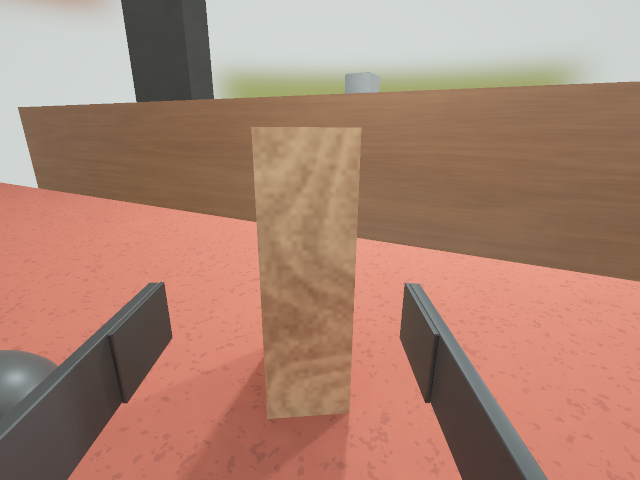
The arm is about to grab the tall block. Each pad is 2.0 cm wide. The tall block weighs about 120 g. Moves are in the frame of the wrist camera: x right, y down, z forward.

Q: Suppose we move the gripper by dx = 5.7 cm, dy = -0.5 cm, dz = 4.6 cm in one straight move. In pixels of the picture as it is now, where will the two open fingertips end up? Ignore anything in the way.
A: [337, 279] and [501, 279]

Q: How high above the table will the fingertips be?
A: 4.6 cm

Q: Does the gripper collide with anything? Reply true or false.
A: true
